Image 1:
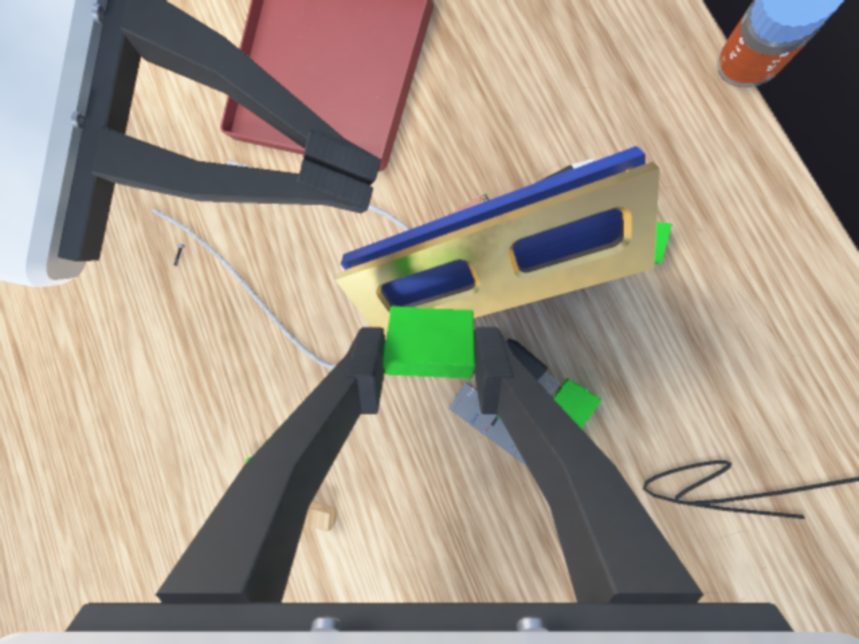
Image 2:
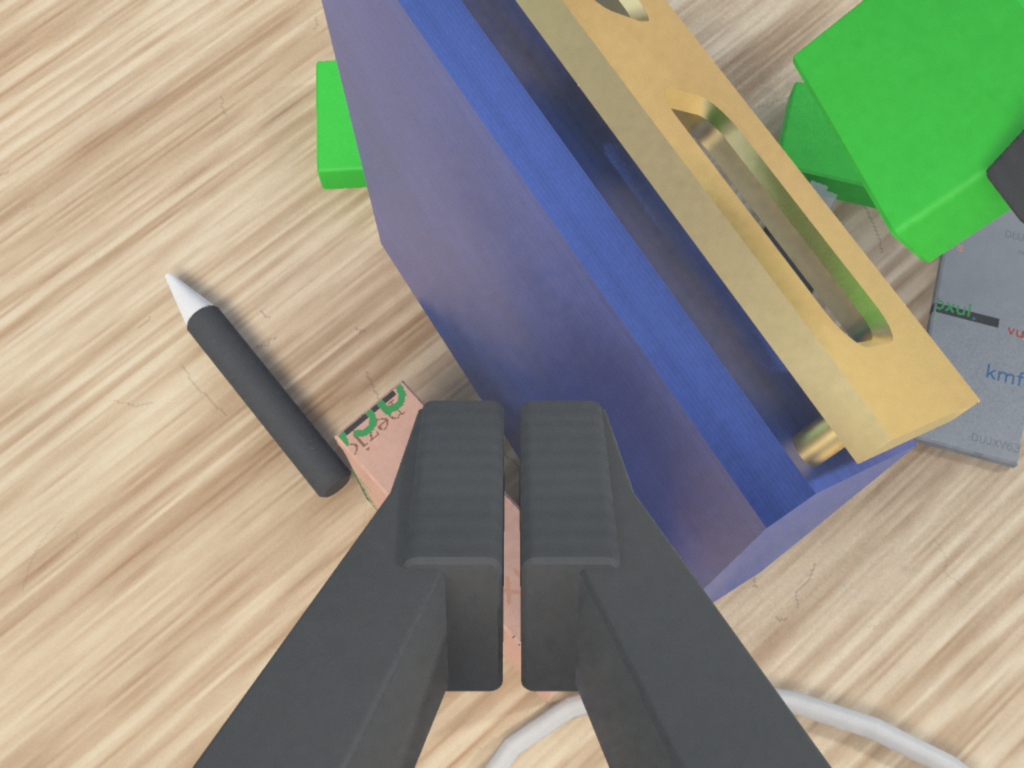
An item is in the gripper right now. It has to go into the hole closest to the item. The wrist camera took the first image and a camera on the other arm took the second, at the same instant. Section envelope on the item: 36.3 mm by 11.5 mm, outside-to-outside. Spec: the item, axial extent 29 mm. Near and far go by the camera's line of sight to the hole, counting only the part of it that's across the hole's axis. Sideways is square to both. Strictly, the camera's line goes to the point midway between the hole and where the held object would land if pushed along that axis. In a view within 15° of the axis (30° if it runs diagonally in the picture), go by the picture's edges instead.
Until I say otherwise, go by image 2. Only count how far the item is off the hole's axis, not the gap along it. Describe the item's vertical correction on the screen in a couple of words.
Move it up
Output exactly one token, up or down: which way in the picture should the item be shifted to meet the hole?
up
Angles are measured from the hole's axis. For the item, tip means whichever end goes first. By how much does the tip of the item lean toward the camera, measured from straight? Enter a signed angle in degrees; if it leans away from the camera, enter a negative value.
3°
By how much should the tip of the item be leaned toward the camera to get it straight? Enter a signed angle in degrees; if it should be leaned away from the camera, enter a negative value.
-3°
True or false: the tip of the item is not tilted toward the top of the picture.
False
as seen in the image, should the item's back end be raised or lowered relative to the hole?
it should be raised.
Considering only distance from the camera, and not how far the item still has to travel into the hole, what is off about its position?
It is too far from the camera
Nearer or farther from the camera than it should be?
farther
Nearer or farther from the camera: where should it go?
nearer
